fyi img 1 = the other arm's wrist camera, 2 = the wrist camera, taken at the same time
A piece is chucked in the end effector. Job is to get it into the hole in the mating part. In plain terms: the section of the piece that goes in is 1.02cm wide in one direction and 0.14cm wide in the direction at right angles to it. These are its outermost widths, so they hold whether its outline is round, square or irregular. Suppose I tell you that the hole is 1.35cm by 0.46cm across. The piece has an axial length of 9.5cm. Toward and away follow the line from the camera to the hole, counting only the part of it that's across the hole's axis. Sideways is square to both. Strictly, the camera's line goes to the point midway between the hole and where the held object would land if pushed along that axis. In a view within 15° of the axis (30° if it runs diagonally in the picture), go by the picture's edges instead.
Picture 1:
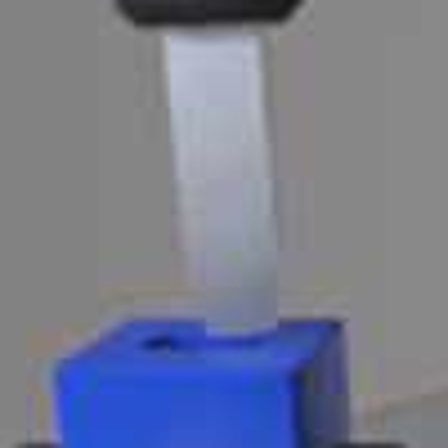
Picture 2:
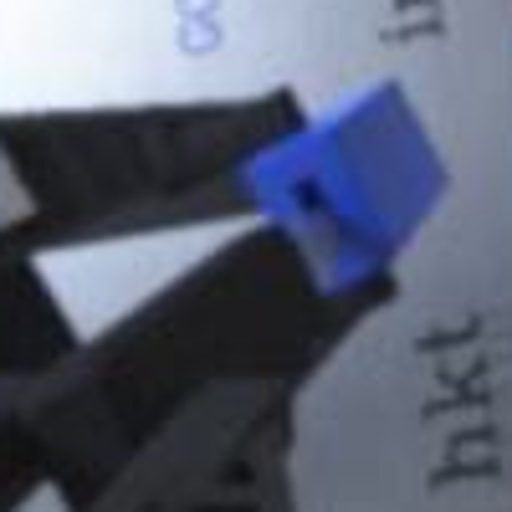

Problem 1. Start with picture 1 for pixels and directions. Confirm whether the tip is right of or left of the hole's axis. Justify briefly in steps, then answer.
Tip at [242, 334], hole at [207, 341]
Gap along the axis ≈ 0.4 mm
Pushed straight in, it lands at [242, 337]
Its miss has a component of 35.4 px right
Scale that way ≈ 9.87 px/mm
Offset = 35.4 / 9.87 = 3.6 mm
Answer: Right

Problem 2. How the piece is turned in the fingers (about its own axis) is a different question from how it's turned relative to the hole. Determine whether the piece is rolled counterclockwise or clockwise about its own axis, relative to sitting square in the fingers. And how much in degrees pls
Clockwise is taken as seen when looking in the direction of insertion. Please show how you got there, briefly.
Across its tip, its midline runs from [209, 336] to [274, 333]
Square in the fingers, that would run from [219, 332] to [265, 337]
So it's rolled about 27° counterclockwise
Answer: 27° counterclockwise

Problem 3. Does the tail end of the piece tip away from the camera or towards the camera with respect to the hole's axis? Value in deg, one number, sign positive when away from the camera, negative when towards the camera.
6

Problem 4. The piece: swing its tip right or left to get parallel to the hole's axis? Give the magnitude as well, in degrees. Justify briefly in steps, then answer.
Tip at [242, 334]
30 mm back along its center line: [216, 63]
If it were straight, that would be at [220, 63]
The difference has a component of 4.2 px left
At about 10.16 px/mm, that's 4.2 / 10.16 = 0.4 mm
Its tail end leans asin(0.4 / 30) = 1° that way, so its tip points right
Answer: 1° left
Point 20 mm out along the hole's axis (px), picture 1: [192, 162]
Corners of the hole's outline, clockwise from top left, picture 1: [135, 348], [156, 334], [276, 334], [260, 348]
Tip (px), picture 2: [335, 230]
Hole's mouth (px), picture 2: [320, 215]
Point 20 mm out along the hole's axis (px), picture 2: [282, 253]
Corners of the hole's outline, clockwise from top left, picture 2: [289, 186], [313, 174], [351, 243], [327, 255]
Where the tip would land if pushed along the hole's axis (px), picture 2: [336, 229]
